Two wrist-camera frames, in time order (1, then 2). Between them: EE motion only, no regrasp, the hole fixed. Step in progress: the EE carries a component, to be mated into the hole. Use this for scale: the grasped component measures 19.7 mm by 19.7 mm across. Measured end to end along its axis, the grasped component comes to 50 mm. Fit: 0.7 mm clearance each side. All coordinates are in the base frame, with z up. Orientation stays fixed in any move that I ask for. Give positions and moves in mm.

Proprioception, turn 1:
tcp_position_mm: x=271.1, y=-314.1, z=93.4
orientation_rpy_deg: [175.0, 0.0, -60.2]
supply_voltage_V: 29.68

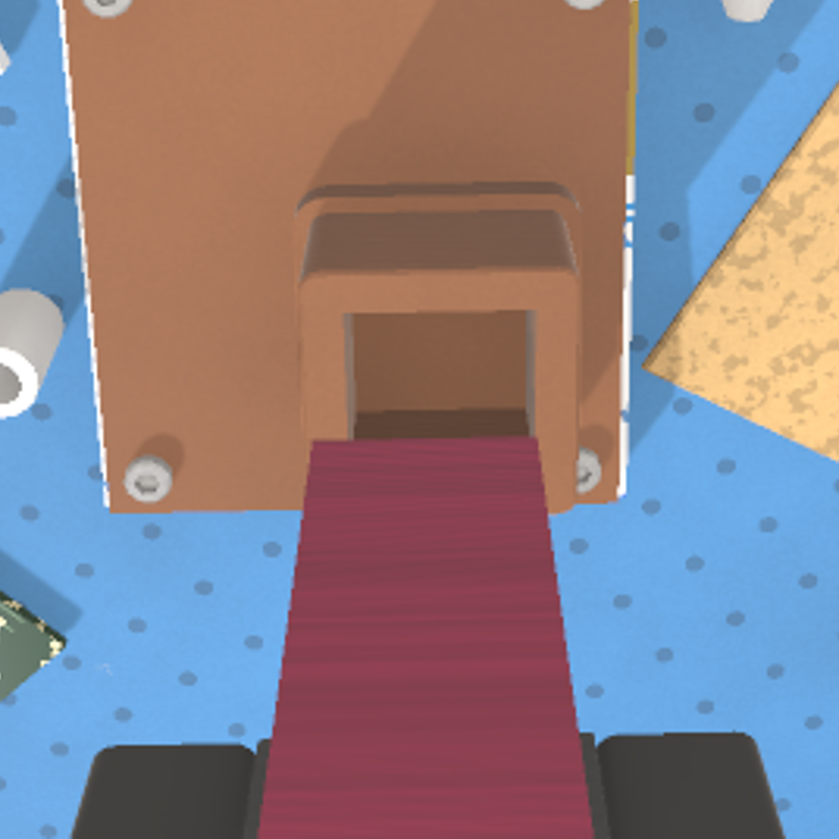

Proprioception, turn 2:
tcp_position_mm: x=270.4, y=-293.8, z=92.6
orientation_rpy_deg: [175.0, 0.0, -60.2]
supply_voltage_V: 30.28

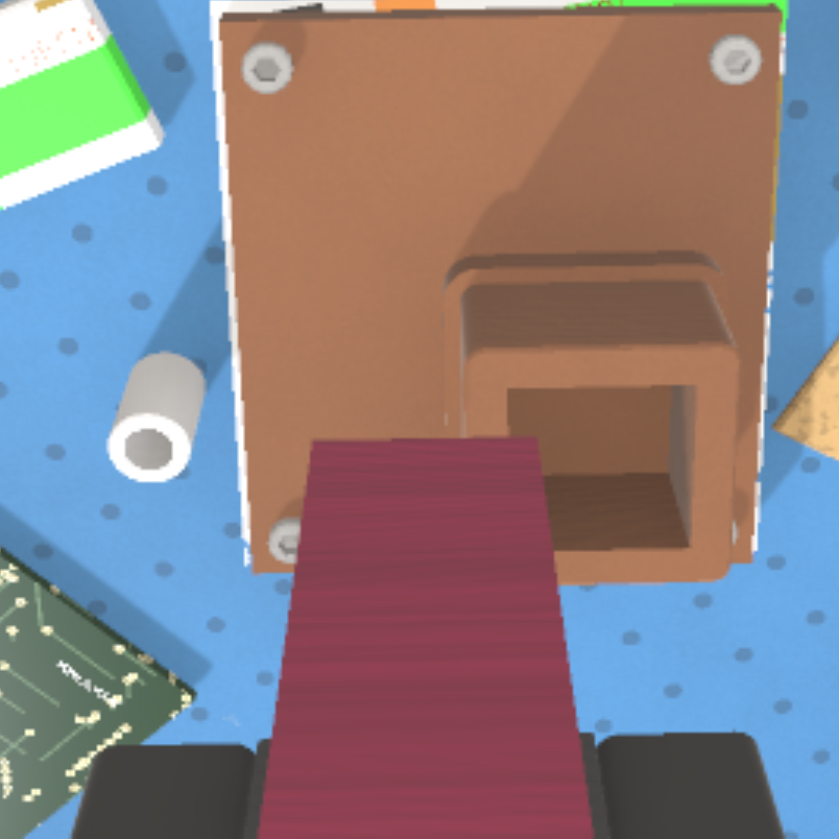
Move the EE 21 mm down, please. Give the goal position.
x=270.4, y=-293.8, z=71.6
